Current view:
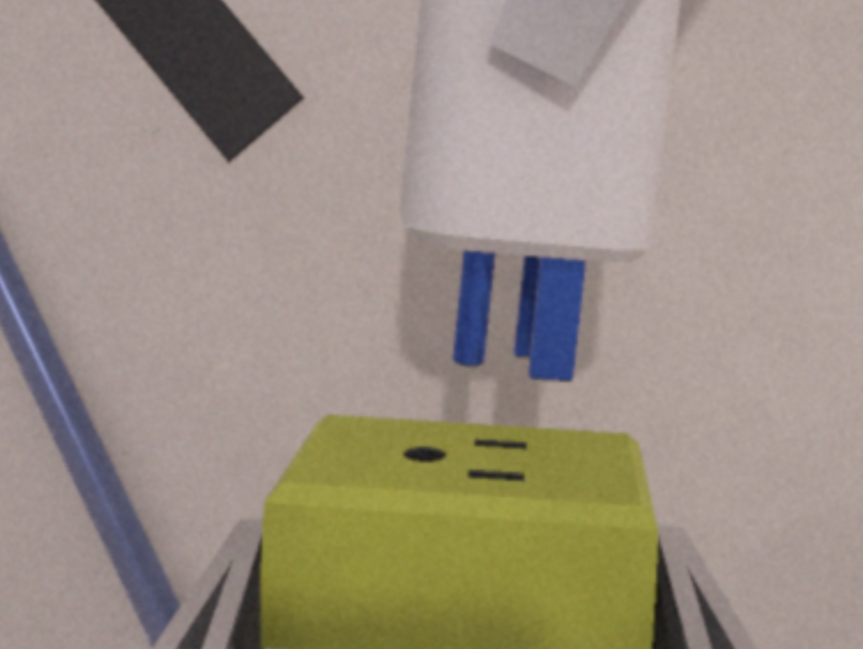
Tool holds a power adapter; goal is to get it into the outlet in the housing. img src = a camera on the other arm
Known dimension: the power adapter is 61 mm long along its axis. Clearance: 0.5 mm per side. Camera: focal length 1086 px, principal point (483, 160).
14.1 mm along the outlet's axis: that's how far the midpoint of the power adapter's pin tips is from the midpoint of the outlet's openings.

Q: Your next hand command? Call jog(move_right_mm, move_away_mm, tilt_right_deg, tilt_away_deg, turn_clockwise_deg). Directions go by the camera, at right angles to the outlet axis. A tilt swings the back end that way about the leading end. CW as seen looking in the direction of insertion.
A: jog(-5.8, 0.2, -3, -2, 12)
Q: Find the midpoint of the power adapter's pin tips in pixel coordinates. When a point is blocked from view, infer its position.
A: (507, 366)
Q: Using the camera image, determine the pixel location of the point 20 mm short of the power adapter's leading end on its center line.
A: (521, 231)
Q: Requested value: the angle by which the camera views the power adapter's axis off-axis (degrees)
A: 76
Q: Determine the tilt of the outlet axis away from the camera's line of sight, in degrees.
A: 69
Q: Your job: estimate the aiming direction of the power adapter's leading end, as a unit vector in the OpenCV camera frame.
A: [-0.10, 0.99, 0.05]
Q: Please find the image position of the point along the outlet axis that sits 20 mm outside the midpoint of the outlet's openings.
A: (469, 324)
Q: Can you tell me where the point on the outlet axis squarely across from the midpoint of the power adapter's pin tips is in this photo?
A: (468, 364)
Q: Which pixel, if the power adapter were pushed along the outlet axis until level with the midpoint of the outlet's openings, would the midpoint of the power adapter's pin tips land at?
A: (503, 459)
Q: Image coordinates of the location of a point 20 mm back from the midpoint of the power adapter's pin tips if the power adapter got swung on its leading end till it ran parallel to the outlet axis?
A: (513, 231)
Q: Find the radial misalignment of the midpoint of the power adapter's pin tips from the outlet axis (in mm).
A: 5.8
